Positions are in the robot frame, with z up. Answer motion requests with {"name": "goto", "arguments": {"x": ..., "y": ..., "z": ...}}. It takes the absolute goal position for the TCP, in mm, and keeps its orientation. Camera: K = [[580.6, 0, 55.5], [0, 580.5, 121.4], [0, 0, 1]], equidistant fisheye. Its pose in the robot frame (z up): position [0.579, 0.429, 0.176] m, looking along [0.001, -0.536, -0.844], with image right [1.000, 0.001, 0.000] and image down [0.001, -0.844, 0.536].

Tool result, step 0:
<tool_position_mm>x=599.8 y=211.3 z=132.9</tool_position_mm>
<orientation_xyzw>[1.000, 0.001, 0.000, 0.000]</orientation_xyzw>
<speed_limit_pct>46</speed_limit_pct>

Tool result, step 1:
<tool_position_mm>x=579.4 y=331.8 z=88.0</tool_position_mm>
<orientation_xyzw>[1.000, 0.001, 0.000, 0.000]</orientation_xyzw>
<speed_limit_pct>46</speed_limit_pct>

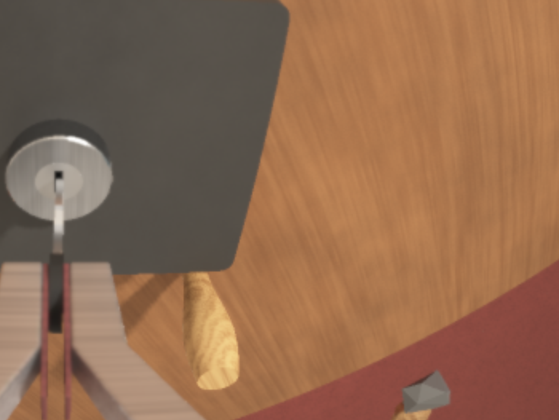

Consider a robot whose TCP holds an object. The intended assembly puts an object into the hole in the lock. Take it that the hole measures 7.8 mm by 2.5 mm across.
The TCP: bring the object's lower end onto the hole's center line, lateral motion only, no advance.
{"name": "goto", "arguments": {"x": 579.1, "y": 331.0, "z": 88.0}}

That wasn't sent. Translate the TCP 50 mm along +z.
{"name": "goto", "arguments": {"x": 579.4, "y": 331.8, "z": 138.0}}

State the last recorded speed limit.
46%

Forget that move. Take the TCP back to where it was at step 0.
{"name": "goto", "arguments": {"x": 599.8, "y": 211.3, "z": 132.9}}
